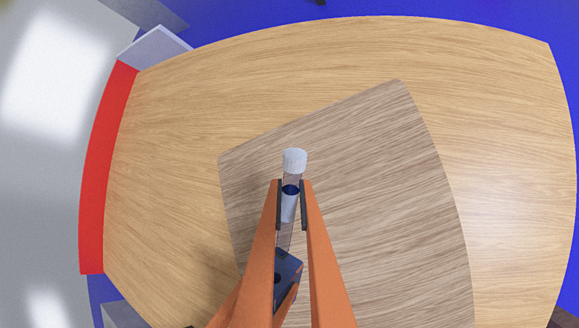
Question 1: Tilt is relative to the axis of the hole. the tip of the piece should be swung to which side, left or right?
right

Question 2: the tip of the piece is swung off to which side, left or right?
left

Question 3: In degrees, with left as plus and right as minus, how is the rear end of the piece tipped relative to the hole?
-2°

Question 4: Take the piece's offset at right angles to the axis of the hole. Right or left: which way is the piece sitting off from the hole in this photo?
right

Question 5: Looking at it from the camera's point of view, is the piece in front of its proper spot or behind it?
behind

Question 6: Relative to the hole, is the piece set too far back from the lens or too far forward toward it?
Too far back from the lens, 12 mm.

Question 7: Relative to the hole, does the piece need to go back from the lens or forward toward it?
Forward toward the lens, 12 mm.
